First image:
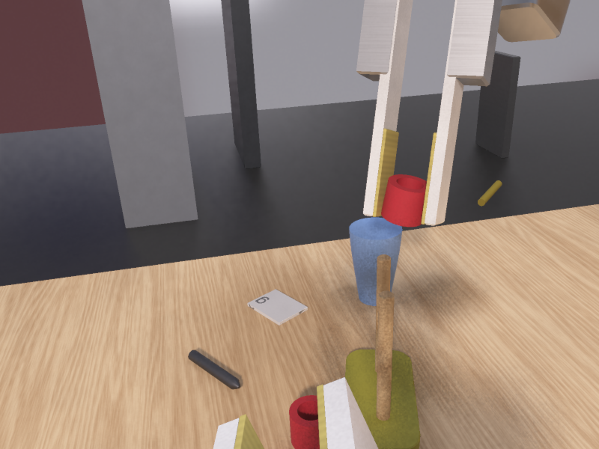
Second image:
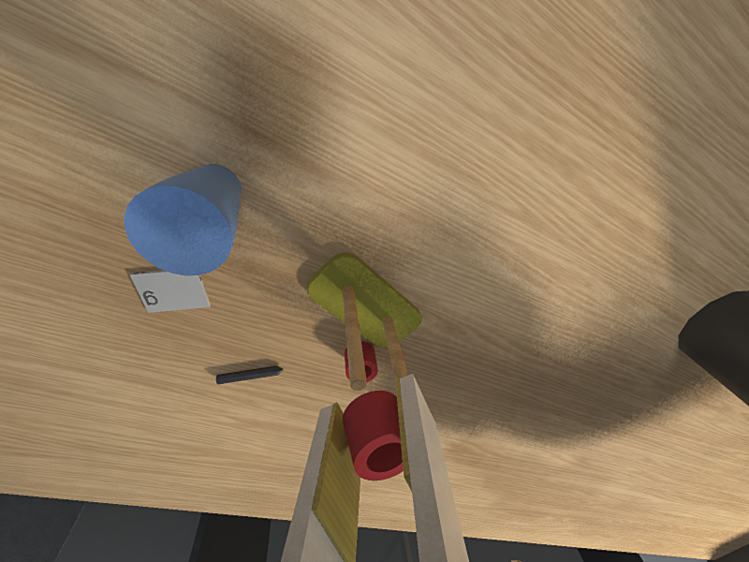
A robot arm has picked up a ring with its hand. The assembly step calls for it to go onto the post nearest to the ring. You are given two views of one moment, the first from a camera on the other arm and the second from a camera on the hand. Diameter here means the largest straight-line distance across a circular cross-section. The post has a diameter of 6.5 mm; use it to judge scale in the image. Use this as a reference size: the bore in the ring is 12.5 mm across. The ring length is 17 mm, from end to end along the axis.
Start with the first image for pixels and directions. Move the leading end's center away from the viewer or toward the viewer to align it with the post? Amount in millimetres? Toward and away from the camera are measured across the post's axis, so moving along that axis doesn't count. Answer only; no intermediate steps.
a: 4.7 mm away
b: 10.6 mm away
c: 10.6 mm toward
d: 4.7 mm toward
d
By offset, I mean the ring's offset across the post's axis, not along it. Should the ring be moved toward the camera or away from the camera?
toward the camera
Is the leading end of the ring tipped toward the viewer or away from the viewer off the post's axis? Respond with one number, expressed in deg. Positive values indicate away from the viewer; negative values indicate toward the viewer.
1
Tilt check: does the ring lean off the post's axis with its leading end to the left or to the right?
Left
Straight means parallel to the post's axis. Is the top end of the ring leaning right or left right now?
Right
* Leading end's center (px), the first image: [402, 217]
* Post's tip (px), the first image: [384, 257]
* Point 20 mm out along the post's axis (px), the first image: [384, 218]
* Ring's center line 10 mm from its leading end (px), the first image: [406, 197]
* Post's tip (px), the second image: [358, 386]
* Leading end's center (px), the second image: [371, 412]
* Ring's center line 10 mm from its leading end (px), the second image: [380, 437]
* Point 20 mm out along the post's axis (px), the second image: [363, 432]
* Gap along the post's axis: 18.8 mm
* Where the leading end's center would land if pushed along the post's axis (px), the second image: [365, 370]
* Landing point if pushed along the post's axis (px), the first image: [400, 253]
